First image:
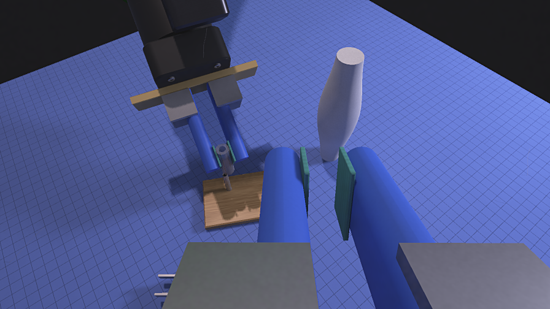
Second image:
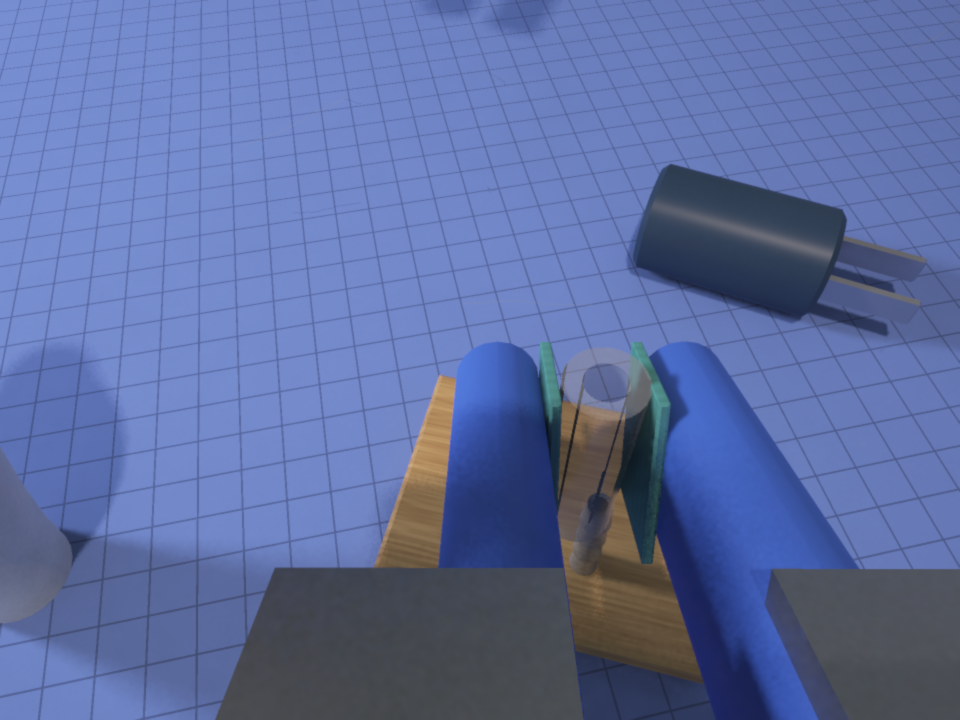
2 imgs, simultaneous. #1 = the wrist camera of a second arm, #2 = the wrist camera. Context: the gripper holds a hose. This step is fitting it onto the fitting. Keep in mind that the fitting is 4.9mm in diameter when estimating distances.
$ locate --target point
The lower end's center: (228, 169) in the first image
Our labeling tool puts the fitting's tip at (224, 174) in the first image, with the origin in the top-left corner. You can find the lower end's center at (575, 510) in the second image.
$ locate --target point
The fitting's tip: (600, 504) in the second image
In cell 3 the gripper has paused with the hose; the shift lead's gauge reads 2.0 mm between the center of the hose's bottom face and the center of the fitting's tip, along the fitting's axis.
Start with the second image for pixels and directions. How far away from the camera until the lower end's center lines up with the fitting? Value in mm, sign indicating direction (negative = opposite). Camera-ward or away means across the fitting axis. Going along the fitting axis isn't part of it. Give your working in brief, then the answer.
The second image: lower end at (575, 510), fitting at (600, 504)
The first image: lower end at (228, 169), fitting at (224, 174)
Let g be the gap along the axis, d the offset away from the second image's camera, and s the offset to the right in the second image
s ≈ -3.3 mm
In the second image it looks -1.9 mm out along the axis: 0.42 g + 0.91 d + 0.03 s = -1.9
In the first image it looks 2.9 mm out along the axis: 0.54 g - 0.82 d + 0.18 s = 2.9
Solving: g = 2.0 mm, d = -2.9 mm
Answer: 2.9
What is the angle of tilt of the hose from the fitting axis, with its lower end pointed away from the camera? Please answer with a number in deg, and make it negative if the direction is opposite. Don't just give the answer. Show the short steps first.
Lower end at (575, 510)
30 mm back along its center line: (604, 391)
If it were straight, that would be at (600, 401)
The difference has a component of 11.3 px away from the camera
At about 7.52 px/mm, that's 11.3 / 7.52 = 1.5 mm
Its top leans asin(1.5 / 30) = 3° that way, so its lower end points toward the camera
Answer: -3
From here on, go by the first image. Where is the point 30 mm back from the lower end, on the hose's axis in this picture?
(222, 150)
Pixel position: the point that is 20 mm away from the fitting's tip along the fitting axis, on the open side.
(220, 161)
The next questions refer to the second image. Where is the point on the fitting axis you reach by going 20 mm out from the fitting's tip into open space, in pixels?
(619, 439)
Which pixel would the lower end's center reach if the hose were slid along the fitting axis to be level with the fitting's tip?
(573, 516)
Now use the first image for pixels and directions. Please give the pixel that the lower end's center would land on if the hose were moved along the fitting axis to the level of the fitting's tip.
(228, 171)
